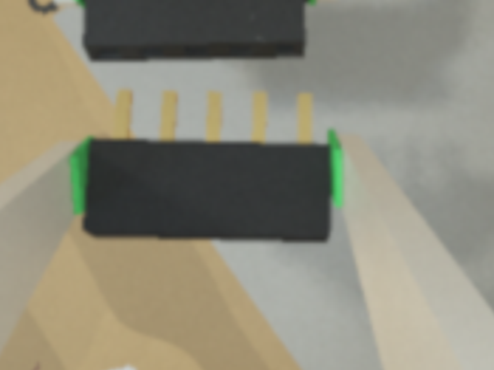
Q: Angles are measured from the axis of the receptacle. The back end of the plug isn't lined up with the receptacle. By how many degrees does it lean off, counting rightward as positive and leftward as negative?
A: -3°
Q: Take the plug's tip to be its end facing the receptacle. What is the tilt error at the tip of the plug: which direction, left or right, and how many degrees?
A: Right, 3°
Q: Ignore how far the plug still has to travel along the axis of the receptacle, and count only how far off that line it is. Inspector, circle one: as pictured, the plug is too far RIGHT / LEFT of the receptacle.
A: Right
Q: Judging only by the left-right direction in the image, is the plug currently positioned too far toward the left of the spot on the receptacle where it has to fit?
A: No
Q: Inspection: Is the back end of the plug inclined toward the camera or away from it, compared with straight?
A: The back end is inclined 4° away from the camera.
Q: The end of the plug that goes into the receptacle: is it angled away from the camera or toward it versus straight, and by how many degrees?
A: Toward the camera, 4°
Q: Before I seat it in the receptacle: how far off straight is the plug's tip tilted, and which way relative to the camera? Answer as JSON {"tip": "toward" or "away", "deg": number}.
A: {"tip": "toward", "deg": 4}
